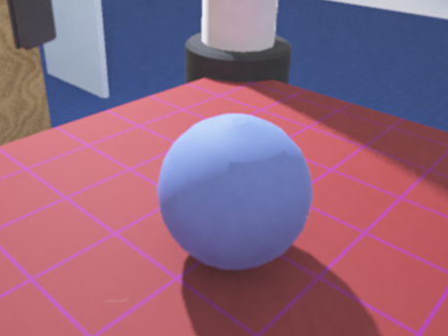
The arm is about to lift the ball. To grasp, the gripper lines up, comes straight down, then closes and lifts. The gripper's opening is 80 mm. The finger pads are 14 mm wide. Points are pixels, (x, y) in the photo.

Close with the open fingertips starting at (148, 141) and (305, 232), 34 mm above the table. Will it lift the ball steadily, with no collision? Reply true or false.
true
